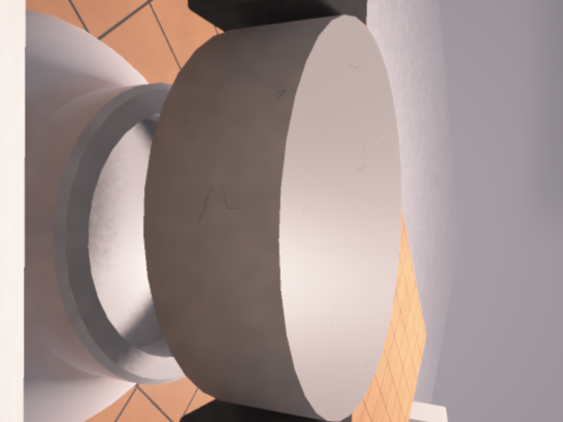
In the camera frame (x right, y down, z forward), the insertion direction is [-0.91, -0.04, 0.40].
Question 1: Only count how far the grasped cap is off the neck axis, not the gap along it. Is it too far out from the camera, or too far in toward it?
Too far in toward the camera, 0.7 mm.
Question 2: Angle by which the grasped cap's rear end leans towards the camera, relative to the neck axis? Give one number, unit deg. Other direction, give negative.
-2
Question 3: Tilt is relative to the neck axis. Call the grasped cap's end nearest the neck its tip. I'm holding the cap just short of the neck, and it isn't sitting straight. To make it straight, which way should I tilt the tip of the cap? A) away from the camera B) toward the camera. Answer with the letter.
A
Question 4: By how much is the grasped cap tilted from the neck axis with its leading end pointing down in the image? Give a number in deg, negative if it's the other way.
0
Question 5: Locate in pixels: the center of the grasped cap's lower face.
(263, 220)
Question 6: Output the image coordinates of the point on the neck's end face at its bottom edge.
(184, 374)
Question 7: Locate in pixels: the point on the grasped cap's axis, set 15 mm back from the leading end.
(348, 222)
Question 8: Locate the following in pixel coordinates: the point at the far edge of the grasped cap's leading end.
(324, 224)
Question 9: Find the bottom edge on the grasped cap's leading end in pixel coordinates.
(257, 393)
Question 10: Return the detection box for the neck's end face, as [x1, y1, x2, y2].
[65, 89, 259, 379]
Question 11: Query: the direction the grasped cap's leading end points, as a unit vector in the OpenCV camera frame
[-0.93, -0.05, 0.36]
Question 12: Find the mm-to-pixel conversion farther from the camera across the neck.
3.5
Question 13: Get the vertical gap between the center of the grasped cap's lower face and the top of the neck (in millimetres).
16.2 mm
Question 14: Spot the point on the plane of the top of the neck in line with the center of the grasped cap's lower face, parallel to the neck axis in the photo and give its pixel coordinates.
(186, 217)
